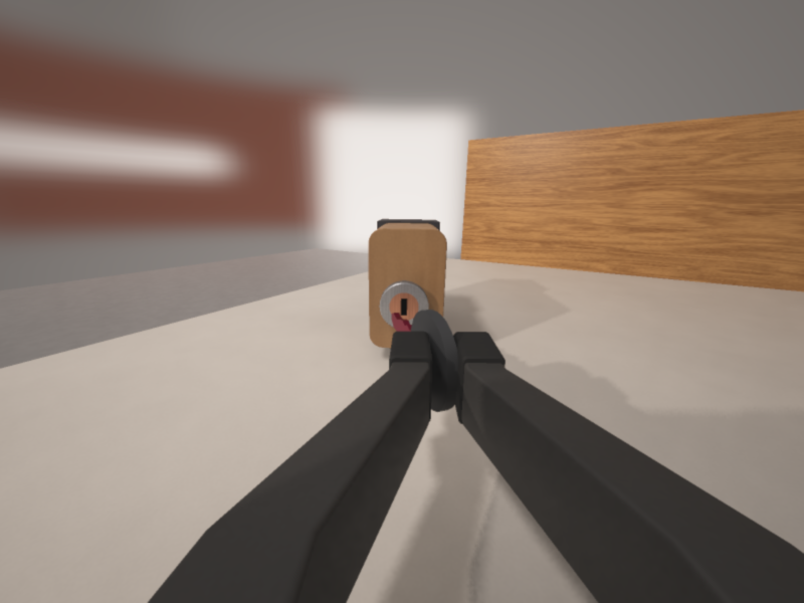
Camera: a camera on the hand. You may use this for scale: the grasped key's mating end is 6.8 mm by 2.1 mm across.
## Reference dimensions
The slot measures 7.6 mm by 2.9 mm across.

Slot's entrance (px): (403, 307)
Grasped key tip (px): (393, 315)
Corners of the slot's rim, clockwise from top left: (400, 298), (407, 298), (407, 315), (400, 315)
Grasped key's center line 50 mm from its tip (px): (453, 383)
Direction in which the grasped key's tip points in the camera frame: [-0.30, -0.29, 0.91]
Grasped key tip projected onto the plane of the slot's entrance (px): (396, 301)
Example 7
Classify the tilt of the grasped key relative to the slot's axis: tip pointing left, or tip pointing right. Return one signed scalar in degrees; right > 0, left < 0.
-19
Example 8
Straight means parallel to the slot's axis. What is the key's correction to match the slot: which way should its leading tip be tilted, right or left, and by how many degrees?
Right, 19 degrees
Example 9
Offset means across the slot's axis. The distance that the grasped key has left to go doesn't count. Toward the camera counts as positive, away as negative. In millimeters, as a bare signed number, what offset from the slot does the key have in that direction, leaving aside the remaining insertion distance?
2.1
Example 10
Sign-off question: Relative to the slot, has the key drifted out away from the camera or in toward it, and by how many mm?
In toward the camera, 2.1 mm
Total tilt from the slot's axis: 19 degrees
